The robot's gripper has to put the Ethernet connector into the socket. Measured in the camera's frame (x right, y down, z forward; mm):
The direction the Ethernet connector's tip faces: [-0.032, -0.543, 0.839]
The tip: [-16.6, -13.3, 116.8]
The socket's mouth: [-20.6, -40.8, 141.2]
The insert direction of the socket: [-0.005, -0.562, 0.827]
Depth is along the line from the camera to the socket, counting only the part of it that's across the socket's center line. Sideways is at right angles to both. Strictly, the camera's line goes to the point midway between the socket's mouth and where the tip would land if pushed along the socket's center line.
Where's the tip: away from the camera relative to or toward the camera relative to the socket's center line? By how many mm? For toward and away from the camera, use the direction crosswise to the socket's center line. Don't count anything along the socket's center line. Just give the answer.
Away, 7.2 mm
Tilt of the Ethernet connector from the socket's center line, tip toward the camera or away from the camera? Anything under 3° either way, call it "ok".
ok
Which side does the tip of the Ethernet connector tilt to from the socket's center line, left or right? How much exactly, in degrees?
Left, 1°
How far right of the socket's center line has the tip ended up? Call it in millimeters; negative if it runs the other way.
6.7
